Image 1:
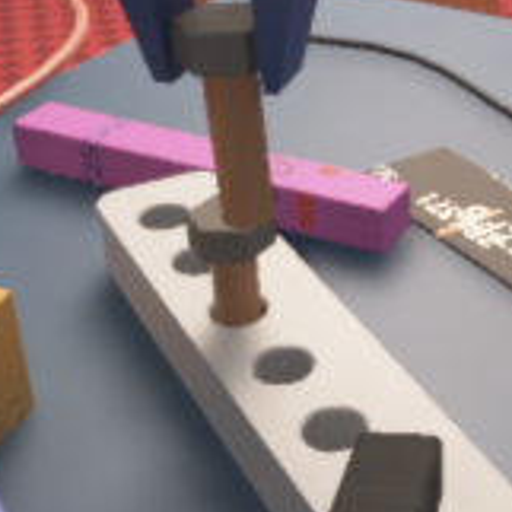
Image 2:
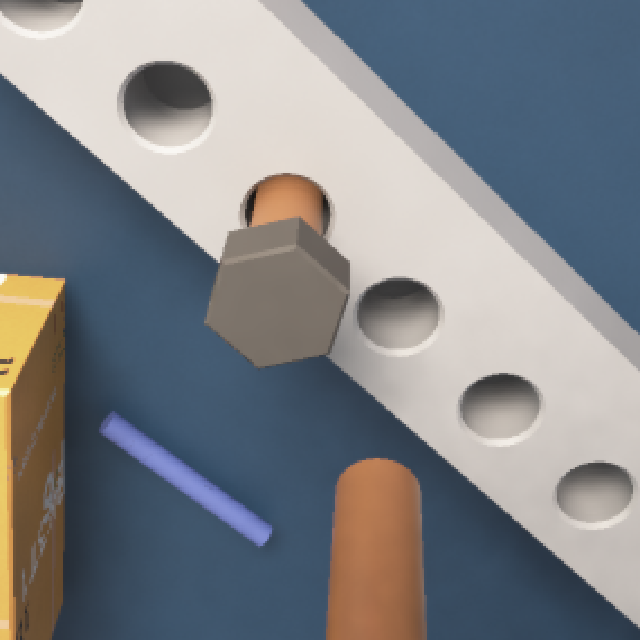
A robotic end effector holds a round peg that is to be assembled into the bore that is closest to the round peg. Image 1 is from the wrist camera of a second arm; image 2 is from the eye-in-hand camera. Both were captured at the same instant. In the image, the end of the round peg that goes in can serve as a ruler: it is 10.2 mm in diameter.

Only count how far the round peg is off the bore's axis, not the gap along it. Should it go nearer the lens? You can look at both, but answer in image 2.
Yes
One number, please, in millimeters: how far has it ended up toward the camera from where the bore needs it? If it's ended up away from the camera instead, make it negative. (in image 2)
-0.9 mm
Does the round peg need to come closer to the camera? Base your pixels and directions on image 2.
Yes.
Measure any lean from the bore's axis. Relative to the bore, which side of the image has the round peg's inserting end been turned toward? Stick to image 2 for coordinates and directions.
Right
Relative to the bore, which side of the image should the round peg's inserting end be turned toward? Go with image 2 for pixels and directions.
Left
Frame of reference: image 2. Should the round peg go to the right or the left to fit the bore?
It should go to the right.
